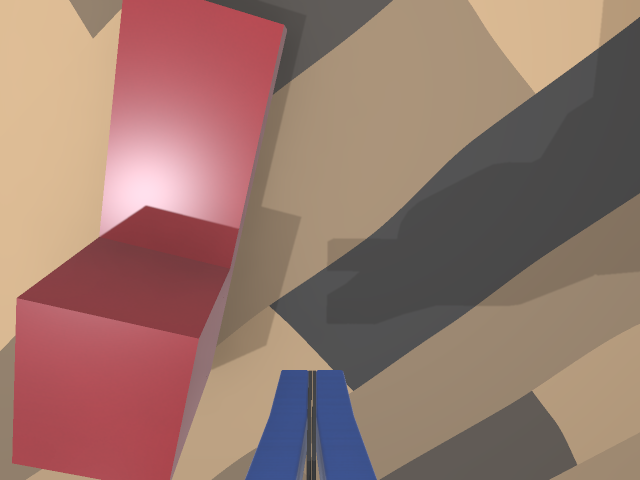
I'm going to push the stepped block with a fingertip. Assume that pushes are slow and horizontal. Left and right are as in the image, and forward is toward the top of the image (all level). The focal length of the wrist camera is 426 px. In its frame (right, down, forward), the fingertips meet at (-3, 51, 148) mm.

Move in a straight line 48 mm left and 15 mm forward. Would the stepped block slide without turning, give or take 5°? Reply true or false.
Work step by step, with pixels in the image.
The push goes from (312, 386) to (168, 351).
In the image, it goes mostly left.
The center of mass is at (152, 290). Projected to the push's height, it's at (137, 311).
The push's line passes below the center of mass.
Pushing left, below the center of mass, turns it clockwise.
Answer: false

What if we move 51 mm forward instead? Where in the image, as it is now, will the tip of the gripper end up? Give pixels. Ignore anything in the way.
(311, 251)

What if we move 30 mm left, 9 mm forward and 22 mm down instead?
(235, 330)

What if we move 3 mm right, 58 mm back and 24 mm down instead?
(319, 453)

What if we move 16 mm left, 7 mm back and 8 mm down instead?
(268, 387)

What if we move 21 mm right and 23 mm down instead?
(366, 347)

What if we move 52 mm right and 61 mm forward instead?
(484, 221)
